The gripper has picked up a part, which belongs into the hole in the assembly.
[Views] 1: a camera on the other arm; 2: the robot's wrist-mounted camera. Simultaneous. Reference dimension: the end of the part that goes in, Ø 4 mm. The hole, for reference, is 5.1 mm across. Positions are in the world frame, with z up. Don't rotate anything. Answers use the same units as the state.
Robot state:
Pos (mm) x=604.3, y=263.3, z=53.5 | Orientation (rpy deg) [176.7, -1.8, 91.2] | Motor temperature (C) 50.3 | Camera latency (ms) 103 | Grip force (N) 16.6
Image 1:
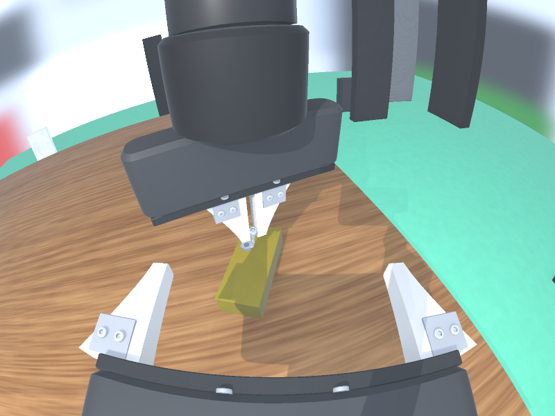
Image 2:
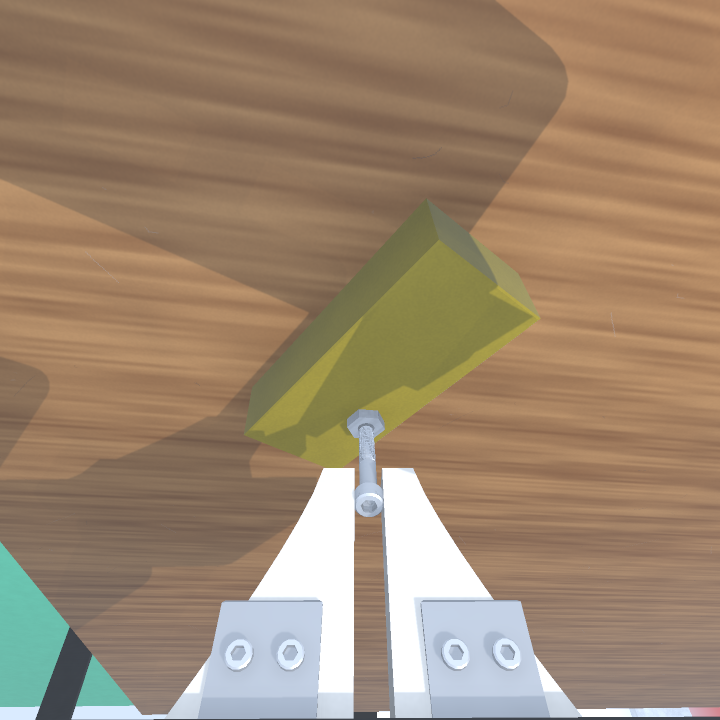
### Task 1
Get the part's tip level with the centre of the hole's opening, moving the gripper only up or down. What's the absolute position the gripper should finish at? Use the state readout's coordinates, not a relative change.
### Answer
x=604.3, y=263.3, z=41.4
